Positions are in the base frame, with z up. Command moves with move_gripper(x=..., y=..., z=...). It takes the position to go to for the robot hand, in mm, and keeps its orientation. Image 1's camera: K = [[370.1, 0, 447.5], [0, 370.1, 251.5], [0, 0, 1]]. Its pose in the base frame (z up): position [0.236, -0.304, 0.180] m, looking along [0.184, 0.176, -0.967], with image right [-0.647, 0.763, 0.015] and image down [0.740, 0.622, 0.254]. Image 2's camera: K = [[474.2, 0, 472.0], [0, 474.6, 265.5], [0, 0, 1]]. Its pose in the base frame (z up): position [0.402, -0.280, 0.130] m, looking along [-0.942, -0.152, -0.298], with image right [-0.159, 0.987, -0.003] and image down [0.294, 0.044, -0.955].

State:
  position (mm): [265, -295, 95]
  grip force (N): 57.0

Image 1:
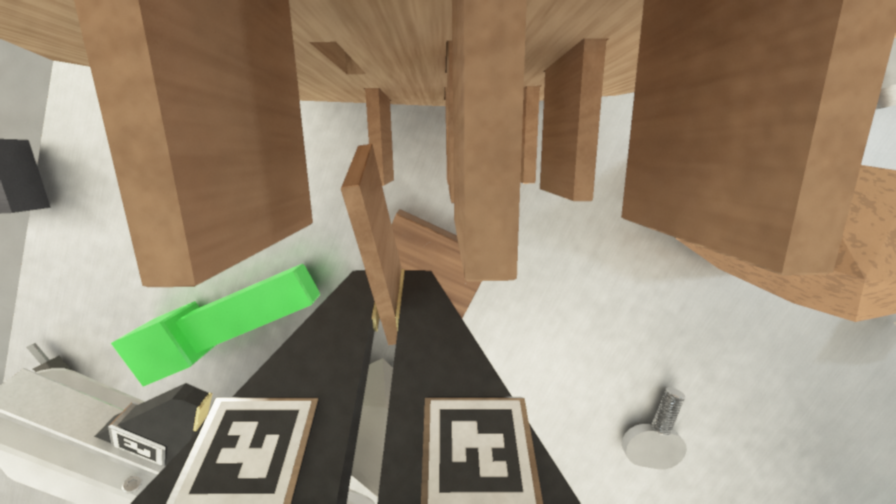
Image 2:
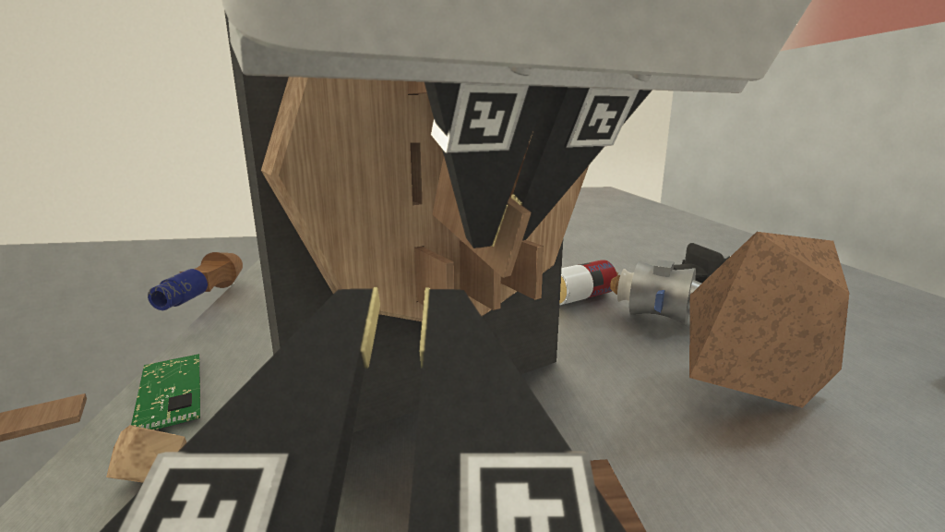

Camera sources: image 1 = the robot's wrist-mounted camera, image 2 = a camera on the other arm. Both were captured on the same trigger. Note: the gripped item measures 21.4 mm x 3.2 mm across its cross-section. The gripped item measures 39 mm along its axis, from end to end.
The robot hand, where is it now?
[265, -295, 95]
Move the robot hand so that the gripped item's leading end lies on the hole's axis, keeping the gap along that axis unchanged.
move_gripper(x=266, y=-296, z=97)
